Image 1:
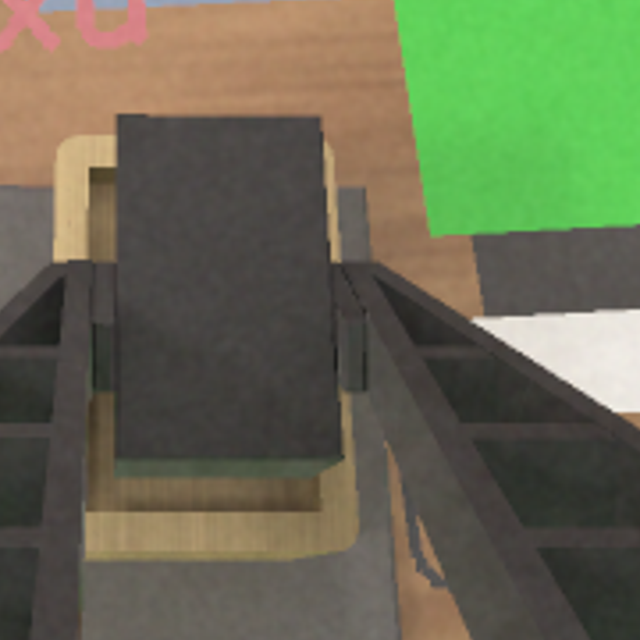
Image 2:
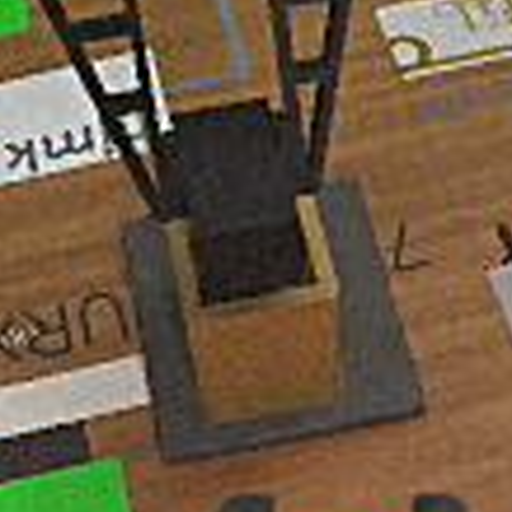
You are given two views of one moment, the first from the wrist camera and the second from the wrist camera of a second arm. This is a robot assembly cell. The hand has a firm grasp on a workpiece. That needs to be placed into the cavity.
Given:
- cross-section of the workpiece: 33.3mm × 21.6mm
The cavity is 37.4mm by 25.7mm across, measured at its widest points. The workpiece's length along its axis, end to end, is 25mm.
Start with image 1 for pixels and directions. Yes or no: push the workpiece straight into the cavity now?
Yes. It's lined up and straight, so slide it straight in.
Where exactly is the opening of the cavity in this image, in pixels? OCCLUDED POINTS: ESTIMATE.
(198, 330)
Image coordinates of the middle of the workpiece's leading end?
(208, 319)
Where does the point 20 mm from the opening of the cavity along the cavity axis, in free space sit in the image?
(210, 298)
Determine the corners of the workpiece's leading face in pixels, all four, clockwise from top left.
(115, 174), (294, 174), (311, 477), (114, 477)
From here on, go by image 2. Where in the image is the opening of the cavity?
(243, 226)
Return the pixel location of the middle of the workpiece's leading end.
(239, 231)
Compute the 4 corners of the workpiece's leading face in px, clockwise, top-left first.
(180, 182), (273, 165), (303, 283), (204, 302)
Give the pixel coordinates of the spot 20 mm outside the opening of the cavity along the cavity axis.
(237, 171)
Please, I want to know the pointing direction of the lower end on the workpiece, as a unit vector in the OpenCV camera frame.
[0.01, 0.59, 0.81]
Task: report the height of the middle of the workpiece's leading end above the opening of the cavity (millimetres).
0.2 mm
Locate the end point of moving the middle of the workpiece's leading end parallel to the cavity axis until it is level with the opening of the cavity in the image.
(239, 232)
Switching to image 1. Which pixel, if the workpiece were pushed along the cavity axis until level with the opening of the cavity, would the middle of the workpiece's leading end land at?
(208, 319)
